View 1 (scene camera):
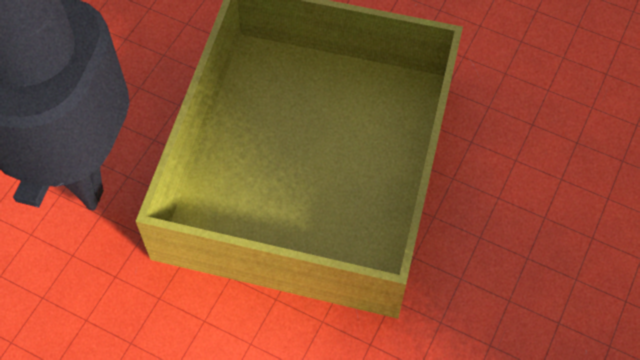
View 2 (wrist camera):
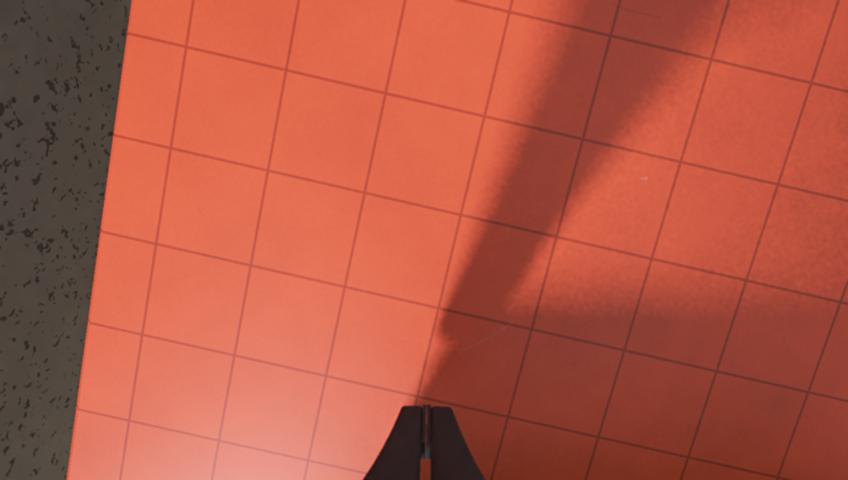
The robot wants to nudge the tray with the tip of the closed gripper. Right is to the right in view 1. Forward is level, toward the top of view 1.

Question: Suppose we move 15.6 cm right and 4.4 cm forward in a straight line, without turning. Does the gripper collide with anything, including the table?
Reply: Yes
